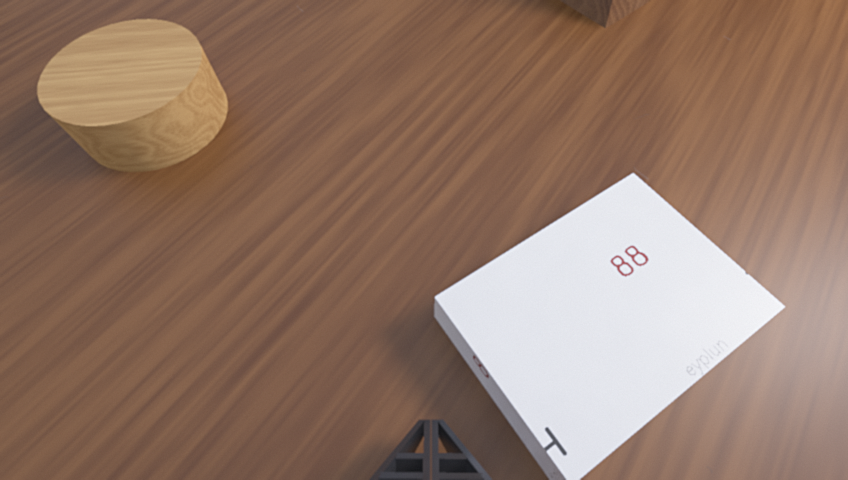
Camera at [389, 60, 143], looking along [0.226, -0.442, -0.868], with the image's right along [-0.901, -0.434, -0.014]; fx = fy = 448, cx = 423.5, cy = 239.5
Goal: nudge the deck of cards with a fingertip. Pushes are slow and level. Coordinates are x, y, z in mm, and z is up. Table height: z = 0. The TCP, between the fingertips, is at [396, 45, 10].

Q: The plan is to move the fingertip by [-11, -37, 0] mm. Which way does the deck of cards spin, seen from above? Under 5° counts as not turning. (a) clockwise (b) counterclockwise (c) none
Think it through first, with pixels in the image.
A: The push goes from [431, 426] to [513, 326].
In the image, it goes mostly up.
The center of mass is at [598, 311].
The push's line passes left of the center of mass.
Pushing up, left of the center of mass, turns it clockwise.
Answer: a

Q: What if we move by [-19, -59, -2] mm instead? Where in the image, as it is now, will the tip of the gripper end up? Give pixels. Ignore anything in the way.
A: [559, 280]
